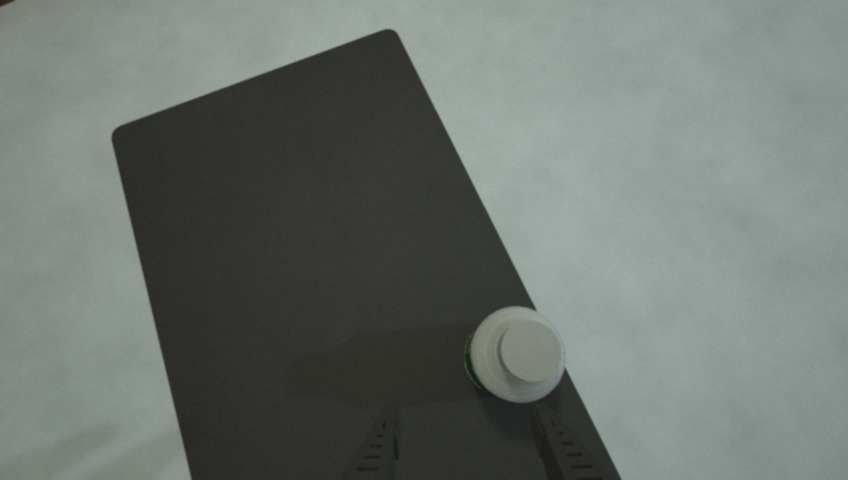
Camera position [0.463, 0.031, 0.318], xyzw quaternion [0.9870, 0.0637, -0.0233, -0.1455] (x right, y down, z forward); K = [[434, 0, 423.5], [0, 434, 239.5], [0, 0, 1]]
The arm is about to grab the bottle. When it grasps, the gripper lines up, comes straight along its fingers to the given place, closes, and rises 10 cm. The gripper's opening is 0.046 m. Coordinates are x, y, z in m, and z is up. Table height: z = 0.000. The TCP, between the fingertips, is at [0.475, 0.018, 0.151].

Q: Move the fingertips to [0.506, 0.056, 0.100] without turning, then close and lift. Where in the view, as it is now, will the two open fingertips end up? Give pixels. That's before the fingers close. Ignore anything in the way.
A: [482, 331] and [577, 330]

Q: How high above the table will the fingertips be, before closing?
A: 0.100 m

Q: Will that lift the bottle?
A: Yes

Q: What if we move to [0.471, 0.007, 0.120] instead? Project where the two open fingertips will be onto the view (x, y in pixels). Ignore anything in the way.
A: [392, 435] and [501, 433]

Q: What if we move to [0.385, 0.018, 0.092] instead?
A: [231, 377] and [322, 376]

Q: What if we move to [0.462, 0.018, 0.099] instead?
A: [381, 400] and [478, 399]

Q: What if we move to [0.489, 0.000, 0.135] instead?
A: [432, 467] and [554, 466]

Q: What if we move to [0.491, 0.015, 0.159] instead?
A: [443, 432] and [581, 430]

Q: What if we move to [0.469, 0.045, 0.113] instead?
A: [403, 342] and [502, 340]

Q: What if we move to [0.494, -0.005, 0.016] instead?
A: [441, 437] and [513, 436]

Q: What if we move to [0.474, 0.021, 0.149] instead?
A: [400, 405] and [526, 403]
